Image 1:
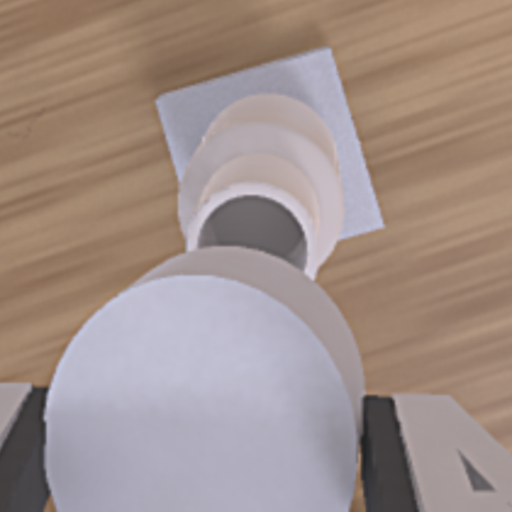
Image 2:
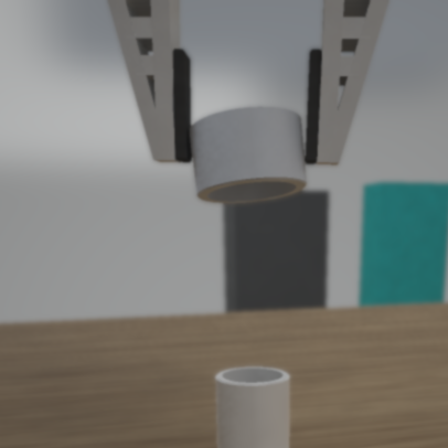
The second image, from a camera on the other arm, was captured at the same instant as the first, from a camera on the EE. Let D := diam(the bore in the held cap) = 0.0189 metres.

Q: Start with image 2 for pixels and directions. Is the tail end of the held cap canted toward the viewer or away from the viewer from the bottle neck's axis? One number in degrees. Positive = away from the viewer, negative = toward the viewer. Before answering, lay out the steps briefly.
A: If it were straight, the held cap would be seen about 94° from end-on
It's seen about 101° from end-on
Its tail end leans 101 - 94 = 7° away from the viewer, so its leading end points toward the viewer
Answer: 7
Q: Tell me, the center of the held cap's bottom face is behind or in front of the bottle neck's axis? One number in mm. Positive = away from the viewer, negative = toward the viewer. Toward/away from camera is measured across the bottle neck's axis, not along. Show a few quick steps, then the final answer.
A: Image 2: leading end at [251, 192], bottle neck at [252, 375]
Image 1: leading end at [228, 386], bottle neck at [252, 250]
Let g be the gap along the axis, d the offset away from image 2's camera, and s the offset to the right in image 2
s ≈ 0.2 mm
In image 2 it looks 38.7 mm out along the axis: 0.97 g + 0.24 d = 38.7
In image 1 it looks 11.3 mm out along the axis: 0.29 g - 0.93 d - 0.24 s = 11.3
Solving: g = 39.8 mm, d = 0.2 mm
Answer: 0.2
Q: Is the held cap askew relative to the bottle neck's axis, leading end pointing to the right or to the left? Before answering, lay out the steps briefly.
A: Leading end at [251, 192]
10 mm back along its center line: [247, 142]
If it were straight, that would be at [251, 141]
The difference has a component of 4.4 px to the left
At about 4.8 px/mm, that's 4.4 / 4.8 = 0.9 mm
Its tail end leans asin(0.9 / 10) = 5° that way, so its leading end points to the right
Answer: right
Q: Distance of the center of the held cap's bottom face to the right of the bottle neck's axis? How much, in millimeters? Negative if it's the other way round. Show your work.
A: Leading end at [251, 192], bottle neck at [252, 375]
Gap along the axis ≈ 39.8 mm
Pushed straight on, it lands at [253, 374]
Its miss has a component of 1.0 px to the right
Scale that way ≈ 4.35 px/mm
Offset = 1.0 / 4.35 = 0.2 mm
Answer: 0.2
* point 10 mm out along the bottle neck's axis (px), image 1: [247, 276]
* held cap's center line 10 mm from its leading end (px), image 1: [205, 426]
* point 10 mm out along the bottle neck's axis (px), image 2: [252, 331]
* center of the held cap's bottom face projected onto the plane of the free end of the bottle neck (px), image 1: [253, 249]
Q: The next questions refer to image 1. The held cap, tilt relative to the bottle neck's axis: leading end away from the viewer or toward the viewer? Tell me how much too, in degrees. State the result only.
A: away, 6°
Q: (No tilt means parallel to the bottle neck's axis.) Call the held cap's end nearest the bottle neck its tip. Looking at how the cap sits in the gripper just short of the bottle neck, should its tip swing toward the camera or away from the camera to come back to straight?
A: Its tip should swing 6° toward the camera.
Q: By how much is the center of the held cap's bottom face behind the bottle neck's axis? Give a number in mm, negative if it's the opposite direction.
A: -0.2
